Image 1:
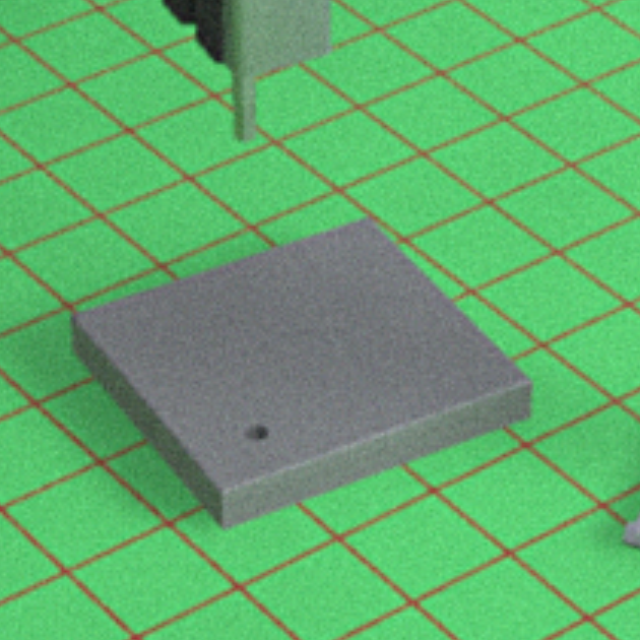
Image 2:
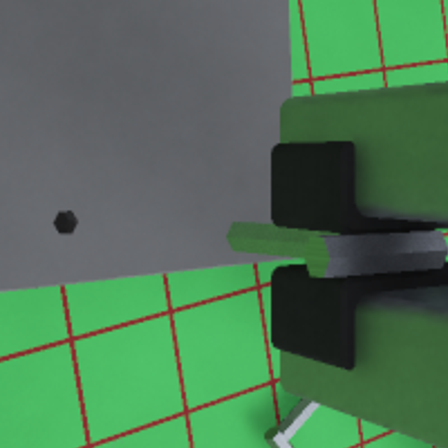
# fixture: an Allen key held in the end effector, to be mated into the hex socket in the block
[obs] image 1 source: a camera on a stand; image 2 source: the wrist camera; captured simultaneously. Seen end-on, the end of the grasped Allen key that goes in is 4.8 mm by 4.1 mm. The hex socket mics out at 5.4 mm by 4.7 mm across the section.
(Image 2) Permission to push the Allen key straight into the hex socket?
Not yet. Twist the Allen key 2° counterclockwise, as seen from its back end. Shift the Allen key 1 mm toward the bottom of the picture. Then slide it straight in.
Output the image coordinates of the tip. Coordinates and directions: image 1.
(245, 136)
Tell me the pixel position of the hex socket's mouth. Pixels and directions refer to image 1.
(256, 433)
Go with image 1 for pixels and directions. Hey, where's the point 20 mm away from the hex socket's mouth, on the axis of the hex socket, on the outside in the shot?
(254, 353)
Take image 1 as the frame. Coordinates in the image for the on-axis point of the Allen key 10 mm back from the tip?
(243, 91)
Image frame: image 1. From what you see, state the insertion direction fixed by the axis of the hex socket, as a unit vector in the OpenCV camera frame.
[-0.02, 0.78, 0.63]
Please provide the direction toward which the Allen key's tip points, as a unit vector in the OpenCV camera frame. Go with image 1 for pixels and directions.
[-0.01, 0.79, 0.61]
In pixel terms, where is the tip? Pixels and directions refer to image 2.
(239, 236)
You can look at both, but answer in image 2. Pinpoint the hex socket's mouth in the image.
(65, 222)
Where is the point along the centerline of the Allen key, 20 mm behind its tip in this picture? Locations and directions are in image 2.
(319, 242)
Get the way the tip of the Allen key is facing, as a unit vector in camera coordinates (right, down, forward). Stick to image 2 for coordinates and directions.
[-0.56, 0.02, 0.83]
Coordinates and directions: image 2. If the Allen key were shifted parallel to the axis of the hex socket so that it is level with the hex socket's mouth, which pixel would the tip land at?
(65, 217)
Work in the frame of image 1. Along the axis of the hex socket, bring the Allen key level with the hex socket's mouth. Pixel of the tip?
(253, 430)
